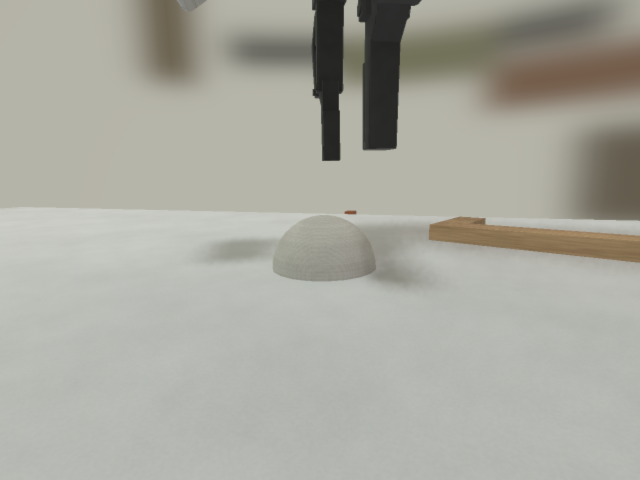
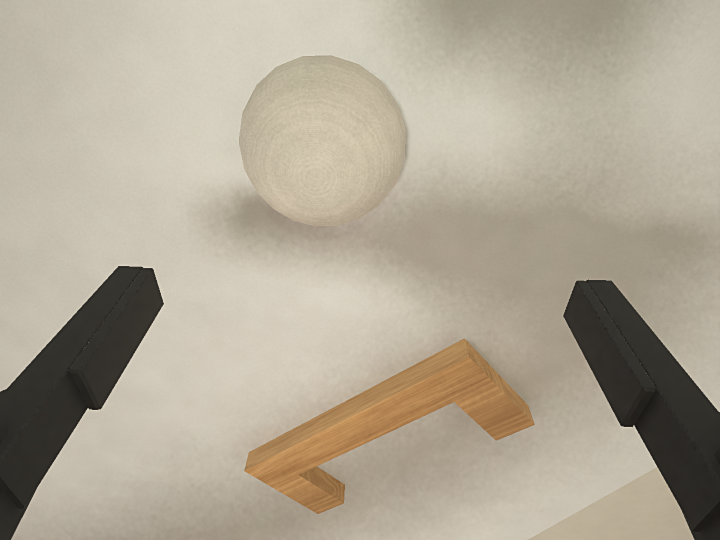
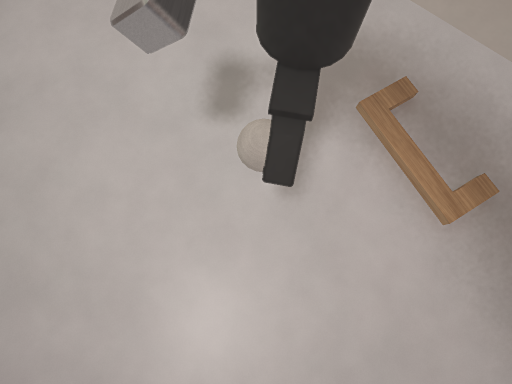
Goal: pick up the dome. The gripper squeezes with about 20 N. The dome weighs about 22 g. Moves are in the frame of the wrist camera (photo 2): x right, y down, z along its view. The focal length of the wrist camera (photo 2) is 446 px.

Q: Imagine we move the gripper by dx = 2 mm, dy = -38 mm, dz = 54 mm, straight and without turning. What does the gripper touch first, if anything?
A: The table

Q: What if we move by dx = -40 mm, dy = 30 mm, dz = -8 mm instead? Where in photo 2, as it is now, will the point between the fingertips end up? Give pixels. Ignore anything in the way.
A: [181, 433]
